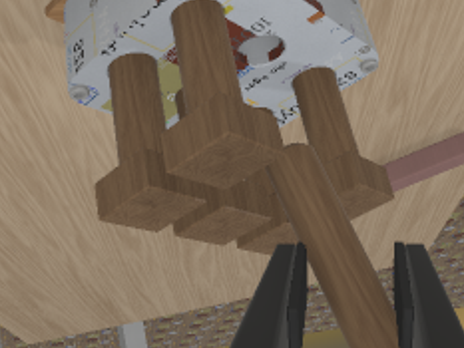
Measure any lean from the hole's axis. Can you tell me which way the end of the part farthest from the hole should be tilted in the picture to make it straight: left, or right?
Left
